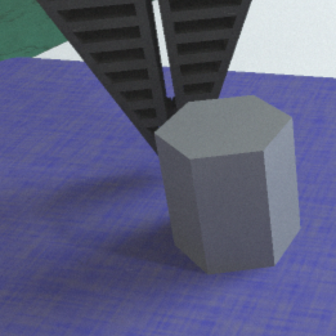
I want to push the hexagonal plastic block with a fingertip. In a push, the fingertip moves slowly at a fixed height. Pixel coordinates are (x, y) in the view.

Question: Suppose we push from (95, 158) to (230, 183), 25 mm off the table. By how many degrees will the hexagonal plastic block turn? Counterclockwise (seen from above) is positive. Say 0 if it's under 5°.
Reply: 35
